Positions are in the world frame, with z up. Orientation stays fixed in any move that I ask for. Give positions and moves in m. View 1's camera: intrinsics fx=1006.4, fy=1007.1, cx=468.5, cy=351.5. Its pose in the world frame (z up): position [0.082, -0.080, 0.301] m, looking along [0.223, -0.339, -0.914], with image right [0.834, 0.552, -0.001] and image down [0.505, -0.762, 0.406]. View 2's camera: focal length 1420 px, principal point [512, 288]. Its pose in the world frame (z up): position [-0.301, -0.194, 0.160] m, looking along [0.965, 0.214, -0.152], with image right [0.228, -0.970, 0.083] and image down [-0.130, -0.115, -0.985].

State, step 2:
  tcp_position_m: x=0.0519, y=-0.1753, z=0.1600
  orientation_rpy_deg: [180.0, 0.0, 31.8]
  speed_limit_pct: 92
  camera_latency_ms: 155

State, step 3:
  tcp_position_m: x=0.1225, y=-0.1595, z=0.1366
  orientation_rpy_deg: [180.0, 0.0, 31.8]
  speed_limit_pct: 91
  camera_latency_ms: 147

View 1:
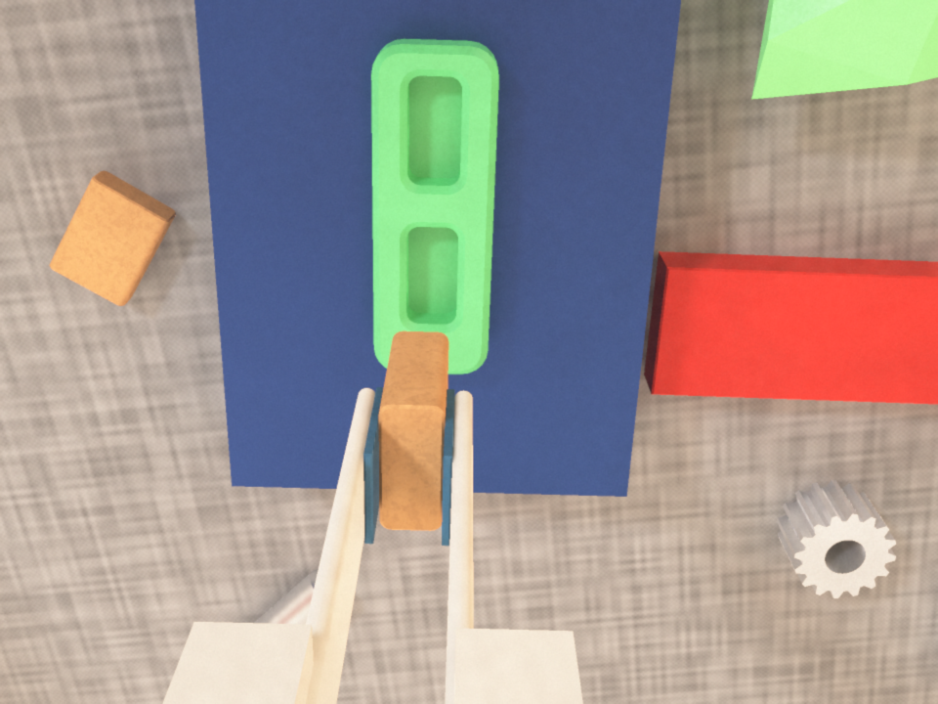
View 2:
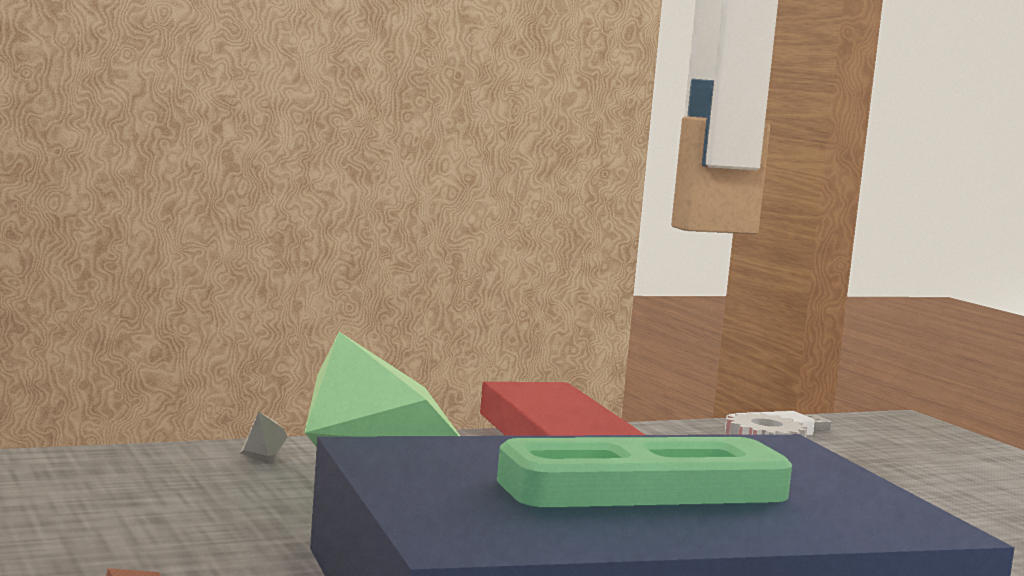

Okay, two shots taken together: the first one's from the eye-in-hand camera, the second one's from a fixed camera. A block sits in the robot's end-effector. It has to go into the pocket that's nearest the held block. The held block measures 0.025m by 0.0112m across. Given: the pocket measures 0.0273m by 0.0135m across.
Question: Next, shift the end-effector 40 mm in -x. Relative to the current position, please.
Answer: x=-0.0400, y=0.0000, z=0.0000
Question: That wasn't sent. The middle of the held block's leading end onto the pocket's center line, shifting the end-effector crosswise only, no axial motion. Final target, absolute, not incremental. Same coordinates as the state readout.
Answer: x=0.1230, y=-0.1602, z=0.1366
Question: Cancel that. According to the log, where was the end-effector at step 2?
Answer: x=0.0519, y=-0.1753, z=0.1600
